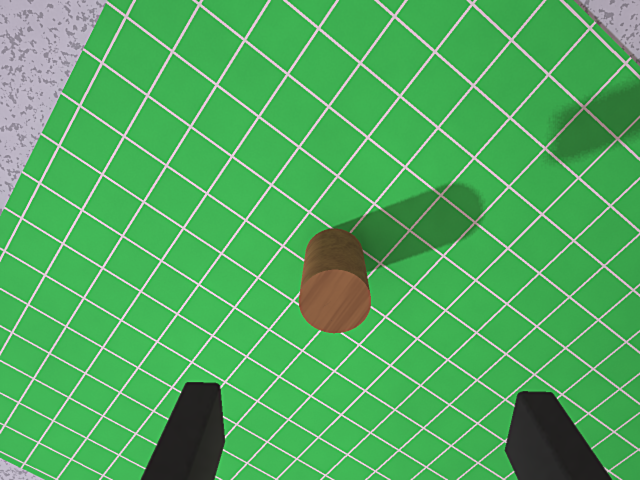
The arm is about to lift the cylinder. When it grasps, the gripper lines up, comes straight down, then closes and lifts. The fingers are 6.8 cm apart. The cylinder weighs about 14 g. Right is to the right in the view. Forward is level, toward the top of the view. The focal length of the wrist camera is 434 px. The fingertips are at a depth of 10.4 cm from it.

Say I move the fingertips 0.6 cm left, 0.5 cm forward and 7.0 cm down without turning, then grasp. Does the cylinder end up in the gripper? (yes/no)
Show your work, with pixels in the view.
Open fingertips: [249, 267] and [425, 271]
Their height above the table: 3.0 cm
Way in: clear.
The fingers overlap it by 1.3 cm from their tips.
Width at the pads: 2.5 cm
Once gripped, the pads press on it head-on.
Weight: about 14 g
Center of mass: [334, 276], 0.6 cm horizontally from the middle of where it's gripped
The pads can hold that.
Answer: yes

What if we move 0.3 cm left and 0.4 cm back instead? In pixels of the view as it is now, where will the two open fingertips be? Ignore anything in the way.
[211, 425] and [492, 434]

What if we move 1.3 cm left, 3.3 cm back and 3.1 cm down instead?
[213, 419] and [417, 425]

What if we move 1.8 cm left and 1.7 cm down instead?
[172, 366] and [419, 373]

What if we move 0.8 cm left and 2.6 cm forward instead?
[176, 316] and [490, 324]

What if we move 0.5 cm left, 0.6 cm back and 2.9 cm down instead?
[229, 358] and [451, 364]

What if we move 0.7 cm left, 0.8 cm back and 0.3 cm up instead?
[194, 445] and [477, 453]

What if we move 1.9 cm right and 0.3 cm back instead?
[302, 423] and [587, 431]
